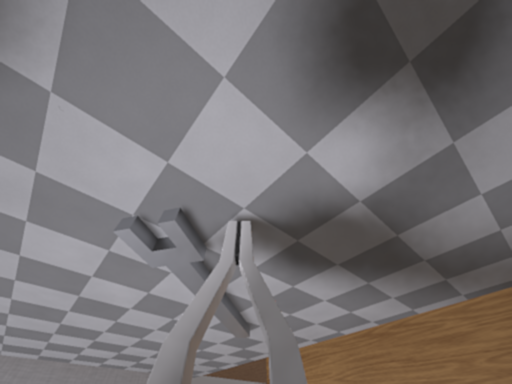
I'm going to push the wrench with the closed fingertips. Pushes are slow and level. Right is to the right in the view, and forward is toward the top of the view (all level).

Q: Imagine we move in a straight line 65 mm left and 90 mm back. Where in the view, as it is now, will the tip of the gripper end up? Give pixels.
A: (177, 290)

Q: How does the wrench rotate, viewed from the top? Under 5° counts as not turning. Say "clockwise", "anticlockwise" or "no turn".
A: anticlockwise

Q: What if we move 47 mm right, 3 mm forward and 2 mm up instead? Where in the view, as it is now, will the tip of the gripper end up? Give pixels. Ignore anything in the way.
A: (311, 224)

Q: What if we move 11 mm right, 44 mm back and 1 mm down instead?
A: (256, 261)

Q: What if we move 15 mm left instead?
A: (217, 226)
